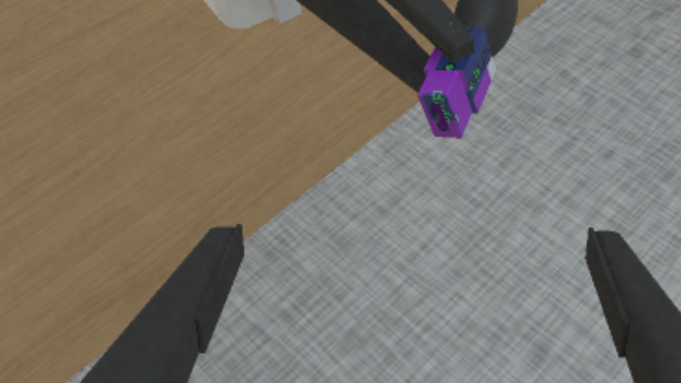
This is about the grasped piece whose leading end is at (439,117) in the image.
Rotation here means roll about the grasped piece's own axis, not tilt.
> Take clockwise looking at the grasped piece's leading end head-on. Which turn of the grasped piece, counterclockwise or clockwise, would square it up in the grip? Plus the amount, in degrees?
16° clockwise
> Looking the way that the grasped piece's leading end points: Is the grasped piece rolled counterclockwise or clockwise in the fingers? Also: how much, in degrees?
16° clockwise
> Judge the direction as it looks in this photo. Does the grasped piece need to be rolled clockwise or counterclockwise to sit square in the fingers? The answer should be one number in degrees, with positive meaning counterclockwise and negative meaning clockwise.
-16
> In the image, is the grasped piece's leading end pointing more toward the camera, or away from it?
toward
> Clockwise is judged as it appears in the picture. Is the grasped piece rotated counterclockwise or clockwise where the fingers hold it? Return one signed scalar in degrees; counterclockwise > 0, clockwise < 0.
16
